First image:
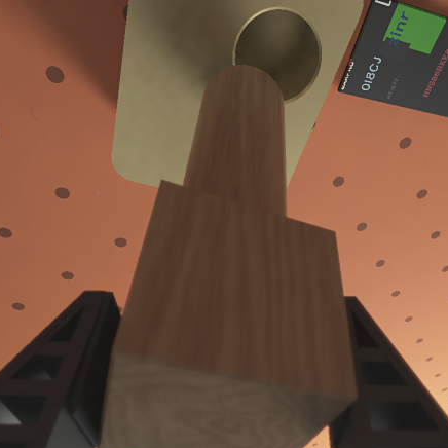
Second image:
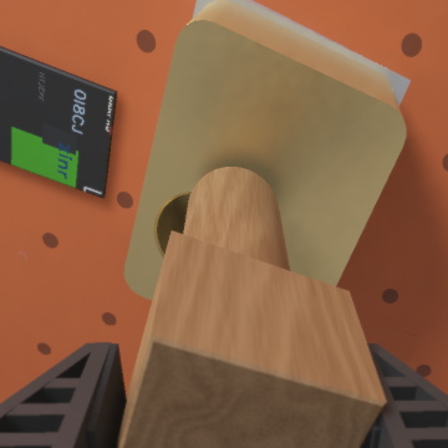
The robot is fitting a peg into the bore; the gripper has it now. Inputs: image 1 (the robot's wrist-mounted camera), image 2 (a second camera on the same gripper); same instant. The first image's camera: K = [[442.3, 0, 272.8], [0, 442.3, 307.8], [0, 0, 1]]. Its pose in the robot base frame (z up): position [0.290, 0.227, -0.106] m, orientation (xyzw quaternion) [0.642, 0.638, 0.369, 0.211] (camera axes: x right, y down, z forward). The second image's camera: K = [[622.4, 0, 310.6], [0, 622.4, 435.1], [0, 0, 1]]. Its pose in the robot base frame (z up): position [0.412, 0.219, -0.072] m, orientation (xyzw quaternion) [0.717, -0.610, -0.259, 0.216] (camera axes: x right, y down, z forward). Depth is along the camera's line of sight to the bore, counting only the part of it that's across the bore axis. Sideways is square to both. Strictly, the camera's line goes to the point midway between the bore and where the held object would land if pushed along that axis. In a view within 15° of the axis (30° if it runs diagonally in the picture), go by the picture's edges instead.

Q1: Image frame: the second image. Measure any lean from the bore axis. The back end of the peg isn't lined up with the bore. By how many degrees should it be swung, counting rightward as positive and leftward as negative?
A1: -5°
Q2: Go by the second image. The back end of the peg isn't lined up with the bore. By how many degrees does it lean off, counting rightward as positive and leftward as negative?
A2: +5°
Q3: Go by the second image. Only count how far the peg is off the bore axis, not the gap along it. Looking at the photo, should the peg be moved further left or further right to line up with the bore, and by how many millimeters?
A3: Further left, 6.6 mm
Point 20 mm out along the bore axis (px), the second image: [188, 269]
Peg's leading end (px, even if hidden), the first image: [243, 105]
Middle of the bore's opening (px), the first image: [277, 59]
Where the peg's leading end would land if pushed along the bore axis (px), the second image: [236, 203]
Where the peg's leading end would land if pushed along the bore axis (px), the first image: [242, 97]
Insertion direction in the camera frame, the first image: [-0.11, -0.73, 0.67]
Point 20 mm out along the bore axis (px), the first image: [286, 86]
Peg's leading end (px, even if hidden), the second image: [233, 211]
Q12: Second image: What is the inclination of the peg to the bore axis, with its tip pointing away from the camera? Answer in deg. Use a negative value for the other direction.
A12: 5
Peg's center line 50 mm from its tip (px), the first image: [233, 207]
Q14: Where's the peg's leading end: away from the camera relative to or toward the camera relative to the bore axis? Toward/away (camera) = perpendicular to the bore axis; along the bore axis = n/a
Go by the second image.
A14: Toward
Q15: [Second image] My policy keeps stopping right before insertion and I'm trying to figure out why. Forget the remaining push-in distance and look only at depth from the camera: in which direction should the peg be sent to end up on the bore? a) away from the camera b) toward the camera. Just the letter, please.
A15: a
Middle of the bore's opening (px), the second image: [200, 237]
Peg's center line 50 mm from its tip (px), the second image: [234, 293]
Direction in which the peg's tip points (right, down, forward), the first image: [0.00, -0.77, 0.64]
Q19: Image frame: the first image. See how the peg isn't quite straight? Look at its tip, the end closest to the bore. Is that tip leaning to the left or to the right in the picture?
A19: Right
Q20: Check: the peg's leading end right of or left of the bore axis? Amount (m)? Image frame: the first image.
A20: Left, 0.0129 m
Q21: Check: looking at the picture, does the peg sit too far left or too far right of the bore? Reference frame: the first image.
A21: Too far left
